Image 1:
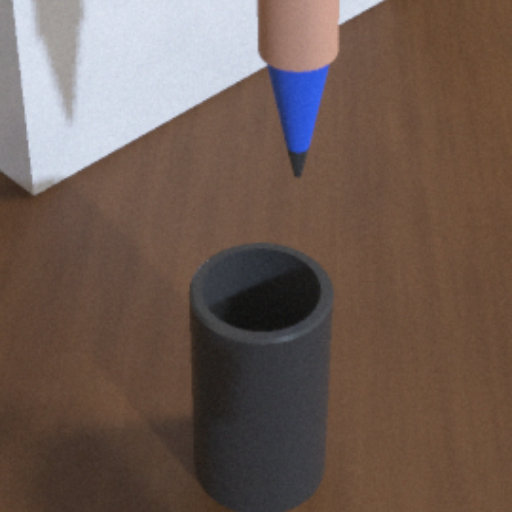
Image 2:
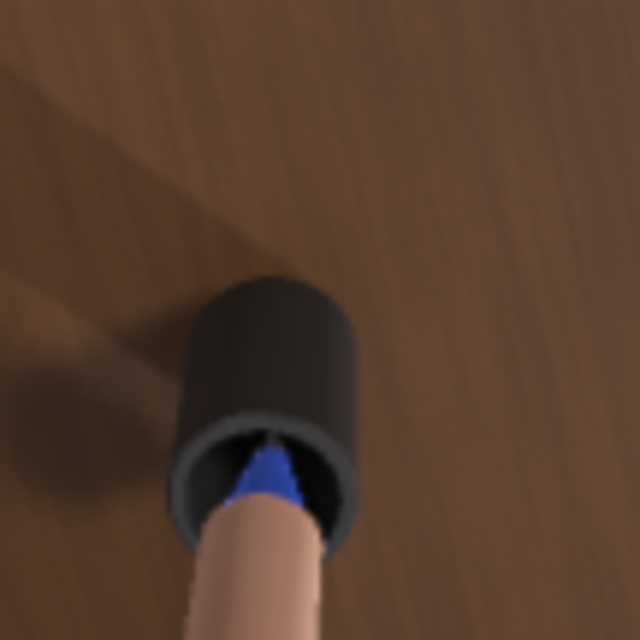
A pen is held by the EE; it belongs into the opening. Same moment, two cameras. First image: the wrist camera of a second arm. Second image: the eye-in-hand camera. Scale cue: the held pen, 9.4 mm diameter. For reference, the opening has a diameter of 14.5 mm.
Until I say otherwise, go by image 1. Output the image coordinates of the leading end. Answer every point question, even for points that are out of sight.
(297, 175)
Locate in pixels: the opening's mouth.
(261, 288)
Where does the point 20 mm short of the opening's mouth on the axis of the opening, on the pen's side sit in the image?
(262, 158)
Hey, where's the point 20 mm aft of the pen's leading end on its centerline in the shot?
(298, 39)
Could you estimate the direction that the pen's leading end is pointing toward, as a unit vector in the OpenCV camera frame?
[0.03, 0.84, 0.54]
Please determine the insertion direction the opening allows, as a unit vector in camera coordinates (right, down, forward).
[0.01, 0.84, 0.55]
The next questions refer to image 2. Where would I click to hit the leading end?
(273, 436)
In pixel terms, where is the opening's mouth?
(262, 500)
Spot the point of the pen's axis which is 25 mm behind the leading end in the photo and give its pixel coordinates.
(256, 589)
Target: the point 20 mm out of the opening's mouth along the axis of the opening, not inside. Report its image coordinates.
(253, 616)
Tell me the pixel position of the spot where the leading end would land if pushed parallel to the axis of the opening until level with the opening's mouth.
(276, 388)
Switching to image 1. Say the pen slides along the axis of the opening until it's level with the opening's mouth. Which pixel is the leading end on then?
(296, 231)
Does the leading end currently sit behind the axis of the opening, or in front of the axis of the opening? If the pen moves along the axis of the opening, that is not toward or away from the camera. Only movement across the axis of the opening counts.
behind
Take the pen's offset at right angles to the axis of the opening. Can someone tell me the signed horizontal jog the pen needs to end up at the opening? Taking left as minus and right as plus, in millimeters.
-4.2 mm
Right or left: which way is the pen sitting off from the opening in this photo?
right
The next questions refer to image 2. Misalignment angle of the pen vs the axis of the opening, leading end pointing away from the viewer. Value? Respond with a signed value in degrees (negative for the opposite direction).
0
